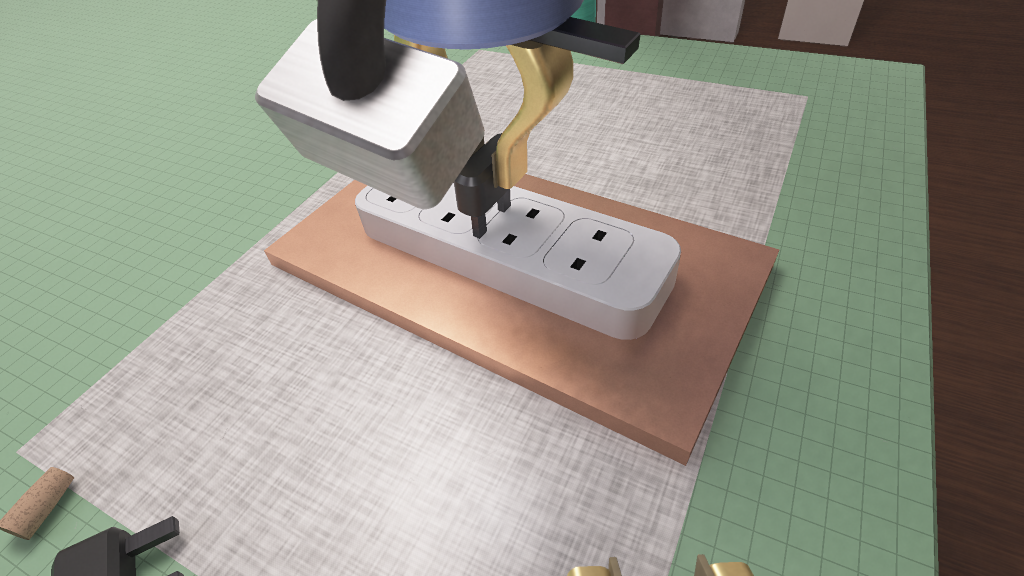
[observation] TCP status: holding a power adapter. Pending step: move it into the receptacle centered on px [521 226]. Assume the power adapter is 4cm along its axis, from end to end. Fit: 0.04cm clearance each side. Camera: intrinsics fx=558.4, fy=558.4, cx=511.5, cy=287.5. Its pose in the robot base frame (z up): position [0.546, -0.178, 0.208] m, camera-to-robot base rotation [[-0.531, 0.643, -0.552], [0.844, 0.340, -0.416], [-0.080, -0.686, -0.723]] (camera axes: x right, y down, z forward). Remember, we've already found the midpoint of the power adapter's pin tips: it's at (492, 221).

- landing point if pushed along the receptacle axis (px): (492, 222)
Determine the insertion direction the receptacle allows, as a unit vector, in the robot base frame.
[0.00, 0.00, -1.00]
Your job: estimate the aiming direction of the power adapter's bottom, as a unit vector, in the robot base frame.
[-0.01, -0.06, -1.00]
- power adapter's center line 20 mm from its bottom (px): (490, 189)
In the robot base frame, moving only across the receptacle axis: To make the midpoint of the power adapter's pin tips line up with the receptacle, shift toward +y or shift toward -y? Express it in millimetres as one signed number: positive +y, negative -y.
14
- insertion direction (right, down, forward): [0.08, 0.69, 0.72]
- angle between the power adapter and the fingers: 0°
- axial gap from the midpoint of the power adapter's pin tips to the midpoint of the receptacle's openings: 1 mm
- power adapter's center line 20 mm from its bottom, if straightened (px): (488, 188)
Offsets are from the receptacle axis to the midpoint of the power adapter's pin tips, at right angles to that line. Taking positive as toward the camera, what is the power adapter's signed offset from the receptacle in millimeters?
-5 mm
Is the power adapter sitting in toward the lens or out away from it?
out
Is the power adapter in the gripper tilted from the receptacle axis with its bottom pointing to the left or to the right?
left
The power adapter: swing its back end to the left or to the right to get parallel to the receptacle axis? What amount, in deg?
2° left
